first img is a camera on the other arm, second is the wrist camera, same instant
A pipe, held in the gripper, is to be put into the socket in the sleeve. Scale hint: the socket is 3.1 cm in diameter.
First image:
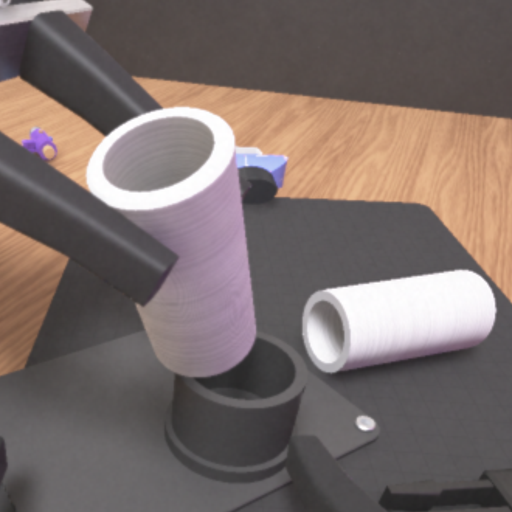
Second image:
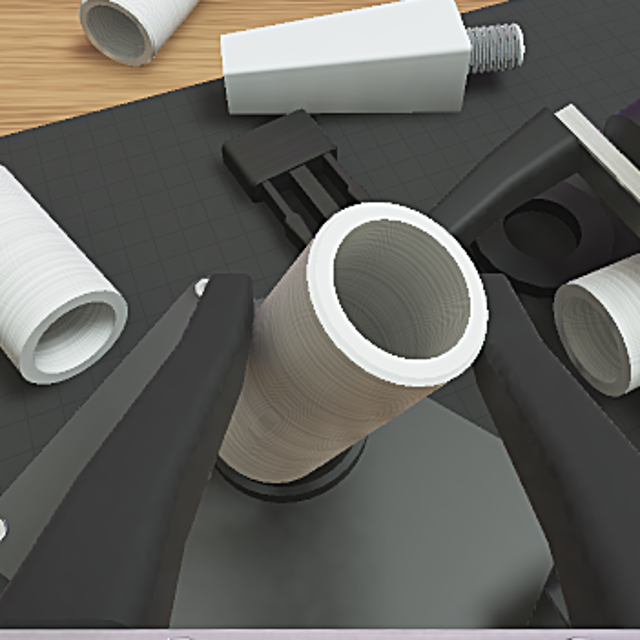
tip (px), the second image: [272, 408]
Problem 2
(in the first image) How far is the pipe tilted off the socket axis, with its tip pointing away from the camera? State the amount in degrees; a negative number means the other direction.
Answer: 21
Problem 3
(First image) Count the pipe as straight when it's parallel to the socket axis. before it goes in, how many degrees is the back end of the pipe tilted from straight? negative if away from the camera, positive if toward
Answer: +21°
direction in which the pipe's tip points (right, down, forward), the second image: [-0.39, 0.50, 0.77]
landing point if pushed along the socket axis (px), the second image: [273, 420]
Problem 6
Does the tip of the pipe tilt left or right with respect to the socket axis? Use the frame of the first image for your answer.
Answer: right
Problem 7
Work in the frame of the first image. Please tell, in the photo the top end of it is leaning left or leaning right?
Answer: left
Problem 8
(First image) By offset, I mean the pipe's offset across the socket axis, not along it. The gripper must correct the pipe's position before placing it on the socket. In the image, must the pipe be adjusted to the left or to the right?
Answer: To the right
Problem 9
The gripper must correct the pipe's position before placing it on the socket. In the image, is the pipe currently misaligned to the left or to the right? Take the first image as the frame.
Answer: To the left
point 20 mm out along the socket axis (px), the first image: [251, 304]
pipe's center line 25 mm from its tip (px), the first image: [187, 274]
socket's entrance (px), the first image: [240, 364]
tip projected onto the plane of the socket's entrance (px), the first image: [201, 350]
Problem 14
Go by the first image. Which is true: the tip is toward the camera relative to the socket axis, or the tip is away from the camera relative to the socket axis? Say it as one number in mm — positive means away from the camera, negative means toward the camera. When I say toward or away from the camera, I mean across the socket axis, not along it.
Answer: 4
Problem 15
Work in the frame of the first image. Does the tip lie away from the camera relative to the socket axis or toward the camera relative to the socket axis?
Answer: away
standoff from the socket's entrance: 6 mm
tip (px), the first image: [203, 333]
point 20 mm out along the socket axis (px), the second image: [275, 320]
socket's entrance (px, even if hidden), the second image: [280, 366]
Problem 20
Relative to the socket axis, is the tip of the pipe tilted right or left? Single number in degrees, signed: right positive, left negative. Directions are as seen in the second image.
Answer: -22
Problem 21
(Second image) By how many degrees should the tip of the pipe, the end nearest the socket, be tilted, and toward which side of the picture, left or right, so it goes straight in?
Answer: 22° to the right
